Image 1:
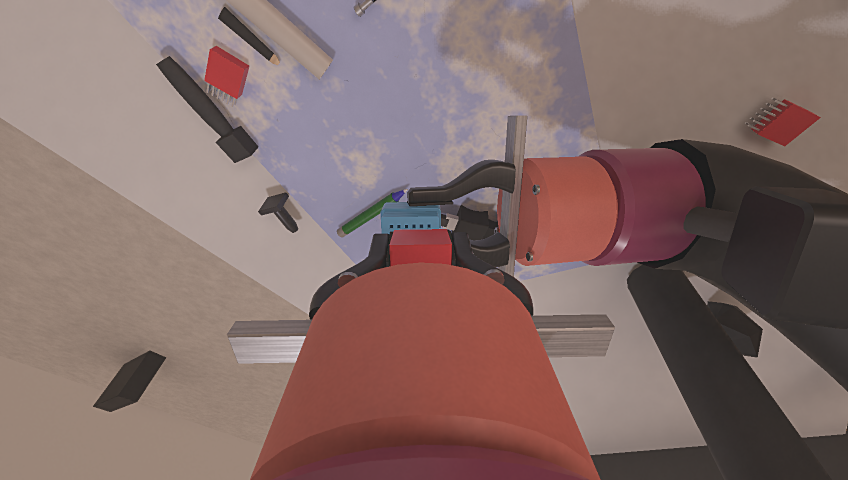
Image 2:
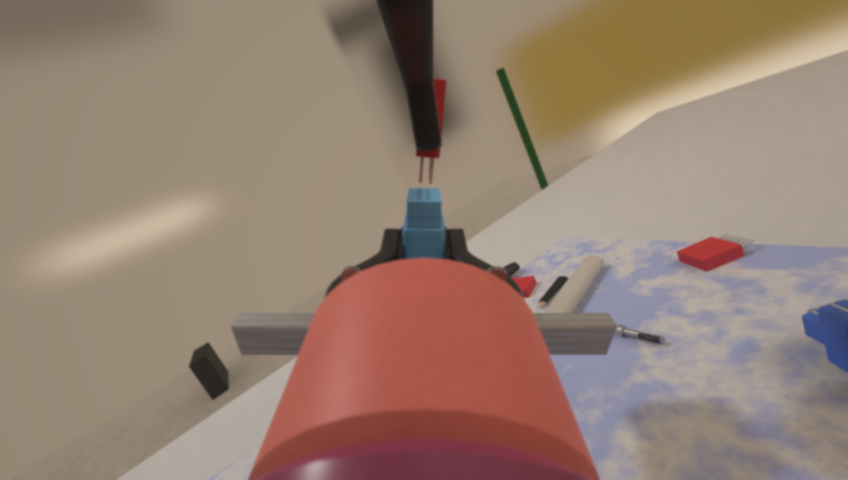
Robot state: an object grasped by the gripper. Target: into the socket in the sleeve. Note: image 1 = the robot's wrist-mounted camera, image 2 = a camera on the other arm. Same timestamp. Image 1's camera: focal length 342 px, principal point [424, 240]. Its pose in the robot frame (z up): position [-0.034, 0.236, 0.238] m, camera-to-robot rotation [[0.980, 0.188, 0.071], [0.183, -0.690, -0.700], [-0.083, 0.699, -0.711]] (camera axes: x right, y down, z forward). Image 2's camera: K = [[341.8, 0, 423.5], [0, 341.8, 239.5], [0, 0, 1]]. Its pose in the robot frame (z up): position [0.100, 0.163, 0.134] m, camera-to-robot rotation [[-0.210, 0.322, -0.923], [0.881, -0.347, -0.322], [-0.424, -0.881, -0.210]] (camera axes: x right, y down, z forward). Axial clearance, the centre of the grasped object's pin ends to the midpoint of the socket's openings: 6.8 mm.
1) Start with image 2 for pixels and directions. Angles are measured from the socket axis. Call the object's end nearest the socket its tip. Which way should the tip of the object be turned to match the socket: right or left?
Right
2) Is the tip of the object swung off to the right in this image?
No.
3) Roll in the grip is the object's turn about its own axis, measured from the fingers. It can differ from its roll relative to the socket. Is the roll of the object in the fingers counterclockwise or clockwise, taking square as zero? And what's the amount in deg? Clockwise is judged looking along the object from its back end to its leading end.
0°
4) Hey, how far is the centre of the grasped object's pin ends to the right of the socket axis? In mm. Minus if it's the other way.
1
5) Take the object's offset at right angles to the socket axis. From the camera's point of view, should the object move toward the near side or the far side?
Toward the far side.
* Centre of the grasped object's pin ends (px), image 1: [420, 233]
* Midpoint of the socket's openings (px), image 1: [410, 230]
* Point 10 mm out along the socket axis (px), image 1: [409, 236]
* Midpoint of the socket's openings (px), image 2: [423, 194]
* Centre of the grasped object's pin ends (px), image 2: [425, 178]
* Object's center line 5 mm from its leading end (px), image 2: [426, 165]
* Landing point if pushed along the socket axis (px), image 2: [425, 196]
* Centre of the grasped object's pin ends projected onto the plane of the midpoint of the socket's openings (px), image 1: [420, 228]
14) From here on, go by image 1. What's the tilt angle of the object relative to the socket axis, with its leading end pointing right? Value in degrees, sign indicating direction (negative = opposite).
0
